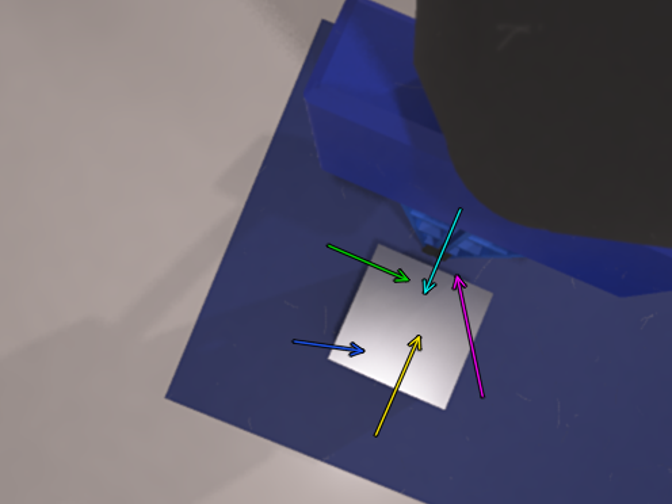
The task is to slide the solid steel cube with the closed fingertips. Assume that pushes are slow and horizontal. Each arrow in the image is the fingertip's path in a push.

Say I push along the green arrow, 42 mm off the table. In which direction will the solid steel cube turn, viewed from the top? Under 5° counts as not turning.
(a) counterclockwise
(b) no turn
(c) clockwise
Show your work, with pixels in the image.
The push goes from (328, 245) to (407, 279).
In the image, it goes mostly right.
The center of mass is at (405, 326).
The push's line passes above the center of mass.
Pushing right, above the center of mass, turns it clockwise.
Answer: c
